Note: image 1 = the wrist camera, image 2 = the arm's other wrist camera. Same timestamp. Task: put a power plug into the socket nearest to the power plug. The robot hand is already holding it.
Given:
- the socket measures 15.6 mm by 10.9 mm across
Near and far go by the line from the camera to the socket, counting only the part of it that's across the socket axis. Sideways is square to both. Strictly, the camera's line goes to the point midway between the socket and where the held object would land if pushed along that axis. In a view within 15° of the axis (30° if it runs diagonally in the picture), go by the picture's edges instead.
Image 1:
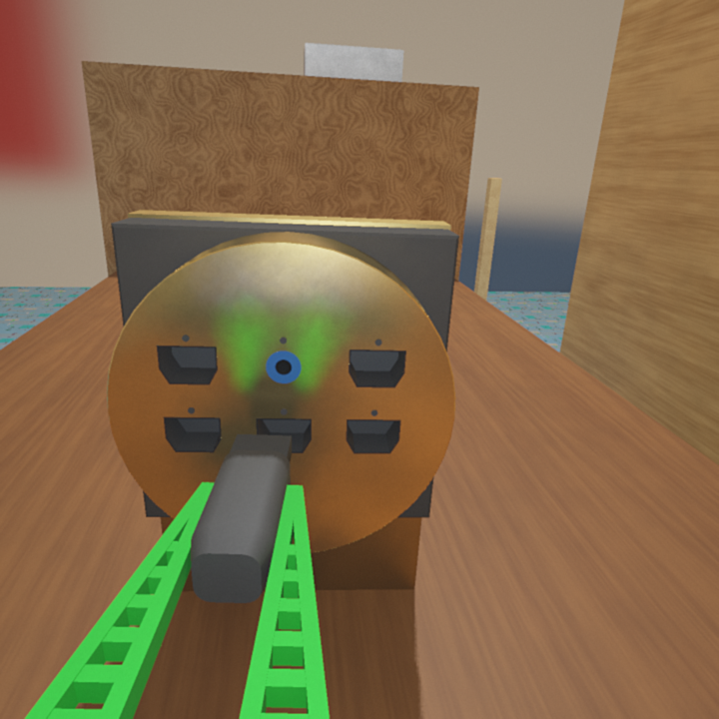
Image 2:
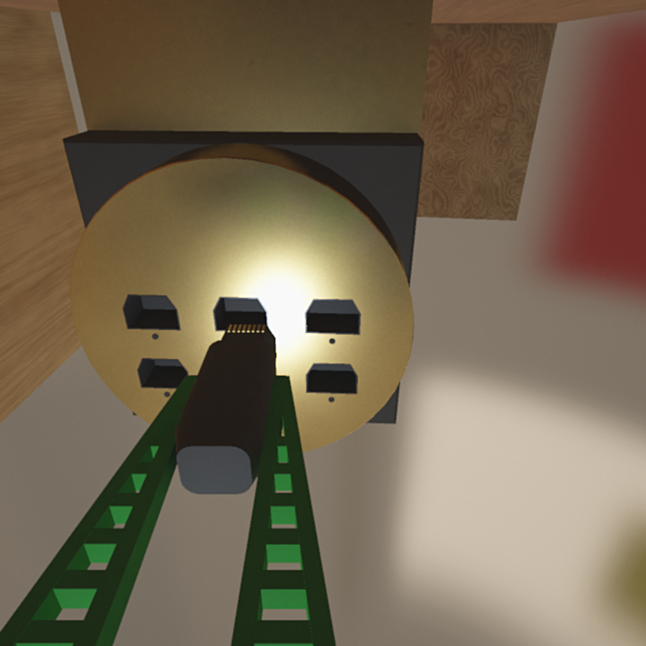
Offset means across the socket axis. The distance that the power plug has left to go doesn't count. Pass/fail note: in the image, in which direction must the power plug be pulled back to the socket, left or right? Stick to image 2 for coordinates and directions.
Left

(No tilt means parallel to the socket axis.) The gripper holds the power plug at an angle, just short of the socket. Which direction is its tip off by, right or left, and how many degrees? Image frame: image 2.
Left, 2.0 degrees

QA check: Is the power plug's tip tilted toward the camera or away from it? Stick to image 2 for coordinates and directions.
The tip is tilted 2.2° away from the camera.

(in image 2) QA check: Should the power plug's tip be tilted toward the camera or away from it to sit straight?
The tip should be tilted 2.2° toward the camera.
